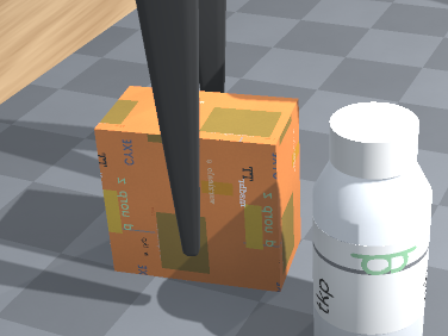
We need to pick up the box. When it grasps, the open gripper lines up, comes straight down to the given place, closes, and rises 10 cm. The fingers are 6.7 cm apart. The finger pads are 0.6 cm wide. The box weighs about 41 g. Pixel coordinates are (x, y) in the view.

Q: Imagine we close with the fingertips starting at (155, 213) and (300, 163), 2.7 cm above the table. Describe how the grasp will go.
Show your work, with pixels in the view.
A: Way in: a finger hits the box at (146, 131).
Answer: A finger hits the box on the way in.
